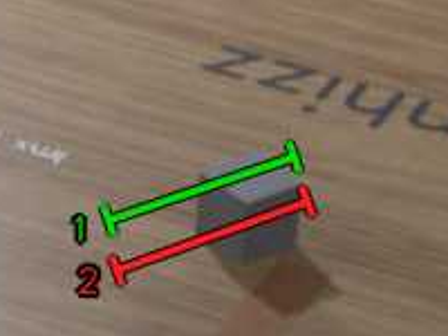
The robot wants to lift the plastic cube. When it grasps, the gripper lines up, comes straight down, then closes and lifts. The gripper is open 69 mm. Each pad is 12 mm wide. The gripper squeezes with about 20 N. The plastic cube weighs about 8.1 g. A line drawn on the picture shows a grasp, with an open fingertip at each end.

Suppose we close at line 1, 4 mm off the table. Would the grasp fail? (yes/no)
yes
